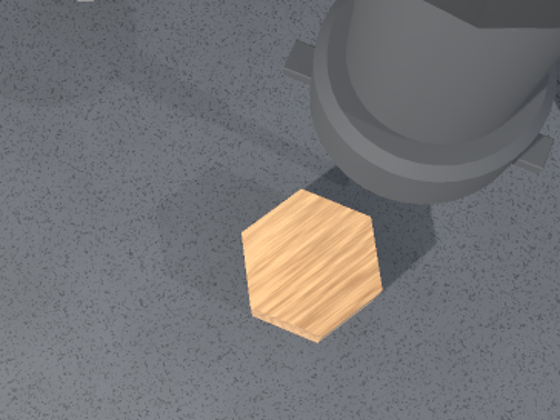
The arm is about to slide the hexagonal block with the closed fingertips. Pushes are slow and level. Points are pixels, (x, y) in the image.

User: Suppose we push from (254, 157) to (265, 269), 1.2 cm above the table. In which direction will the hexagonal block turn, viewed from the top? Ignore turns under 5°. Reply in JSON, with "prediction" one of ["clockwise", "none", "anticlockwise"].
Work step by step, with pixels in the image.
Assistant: In the image, it goes mostly down.
The center of mass is at (309, 267).
The push's line passes left of the center of mass.
Pushing down, left of the center of mass, turns it counterclockwise.
Answer: {"prediction": "anticlockwise"}
